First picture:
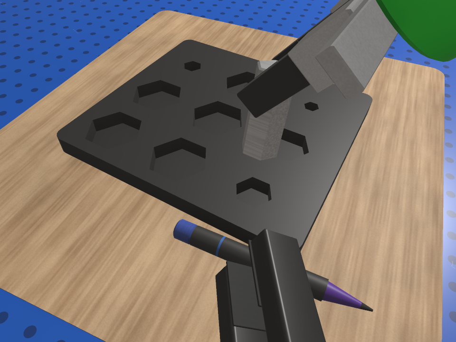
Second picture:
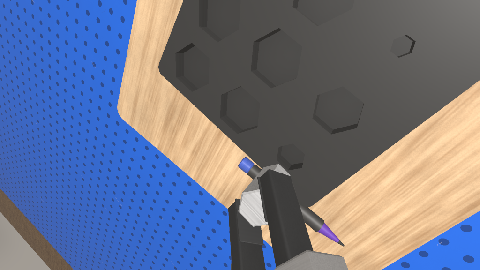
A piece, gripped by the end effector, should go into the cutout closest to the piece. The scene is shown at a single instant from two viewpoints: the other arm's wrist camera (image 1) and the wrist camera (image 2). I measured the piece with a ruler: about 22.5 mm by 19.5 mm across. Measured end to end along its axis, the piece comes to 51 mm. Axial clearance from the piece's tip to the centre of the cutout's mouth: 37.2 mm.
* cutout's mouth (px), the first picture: (253, 191)
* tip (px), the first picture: (258, 151)
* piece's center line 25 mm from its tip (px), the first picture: (267, 112)
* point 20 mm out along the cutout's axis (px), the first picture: (256, 171)
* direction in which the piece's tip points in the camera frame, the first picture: [-0.14, 0.81, 0.57]
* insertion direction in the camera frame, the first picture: [-0.03, 0.68, 0.73]
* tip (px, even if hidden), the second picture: (275, 177)
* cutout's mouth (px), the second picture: (290, 157)
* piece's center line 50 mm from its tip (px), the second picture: (257, 208)
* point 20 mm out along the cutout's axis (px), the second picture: (282, 167)
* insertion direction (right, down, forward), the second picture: [0.46, -0.32, 0.83]
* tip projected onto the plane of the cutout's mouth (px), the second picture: (290, 157)
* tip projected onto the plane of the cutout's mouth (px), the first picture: (253, 191)

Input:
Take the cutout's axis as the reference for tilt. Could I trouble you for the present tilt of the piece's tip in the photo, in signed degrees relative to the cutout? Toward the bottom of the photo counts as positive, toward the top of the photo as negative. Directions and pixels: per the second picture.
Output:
+11°

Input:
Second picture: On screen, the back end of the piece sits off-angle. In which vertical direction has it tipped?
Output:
Up

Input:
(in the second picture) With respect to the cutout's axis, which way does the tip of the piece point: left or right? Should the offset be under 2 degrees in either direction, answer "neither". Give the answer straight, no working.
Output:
left

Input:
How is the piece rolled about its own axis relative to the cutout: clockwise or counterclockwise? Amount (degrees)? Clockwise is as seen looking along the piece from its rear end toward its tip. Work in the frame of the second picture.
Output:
clockwise, 2 degrees
